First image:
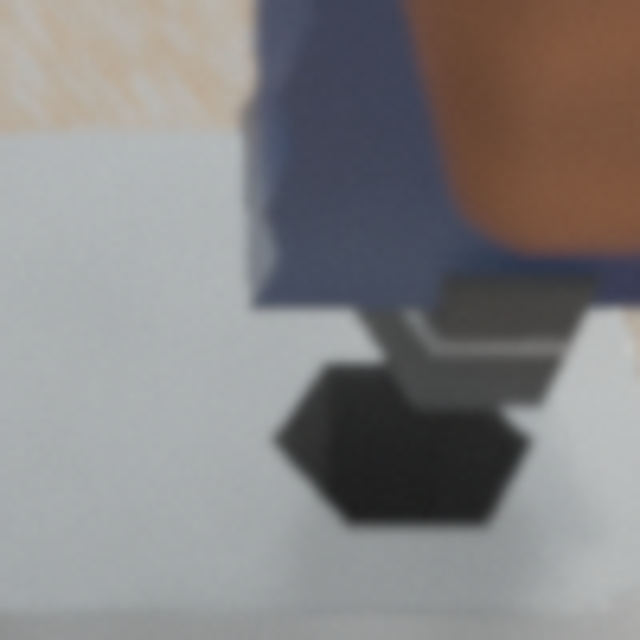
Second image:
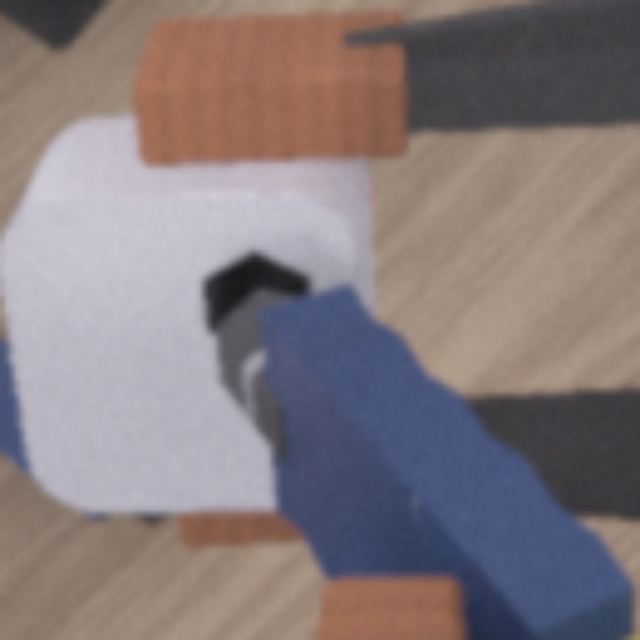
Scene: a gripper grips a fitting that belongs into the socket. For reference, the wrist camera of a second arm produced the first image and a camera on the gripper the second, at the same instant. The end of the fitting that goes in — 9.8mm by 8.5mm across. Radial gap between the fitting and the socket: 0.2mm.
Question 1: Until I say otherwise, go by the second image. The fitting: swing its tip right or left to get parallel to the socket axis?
right

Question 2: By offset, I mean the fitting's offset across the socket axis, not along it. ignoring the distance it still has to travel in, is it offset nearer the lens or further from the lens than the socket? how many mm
nearer the lens, 2.2 mm

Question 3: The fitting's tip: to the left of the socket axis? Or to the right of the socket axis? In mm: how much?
1.0 mm right

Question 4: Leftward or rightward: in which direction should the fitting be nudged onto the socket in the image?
Leftward

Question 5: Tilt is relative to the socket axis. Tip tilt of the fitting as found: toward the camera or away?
As found, the tip is tilted 8° away from the camera.

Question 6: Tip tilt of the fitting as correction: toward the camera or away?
As correction, the tip should be tilted 8° toward the camera.
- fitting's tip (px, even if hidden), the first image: (466, 304)
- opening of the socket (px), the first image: (402, 441)
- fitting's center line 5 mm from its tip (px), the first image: (483, 256)
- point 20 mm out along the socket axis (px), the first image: (428, 33)
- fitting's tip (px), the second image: (262, 338)
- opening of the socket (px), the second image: (258, 304)
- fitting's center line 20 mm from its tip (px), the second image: (371, 468)
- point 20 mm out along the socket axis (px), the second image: (227, 445)
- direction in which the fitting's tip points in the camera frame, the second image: [-0.51, -0.31, 0.80]
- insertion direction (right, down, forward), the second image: [-0.01, -0.37, 0.93]
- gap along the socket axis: 8.3 mm
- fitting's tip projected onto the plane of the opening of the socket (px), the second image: (273, 285)
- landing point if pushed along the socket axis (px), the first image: (454, 467)
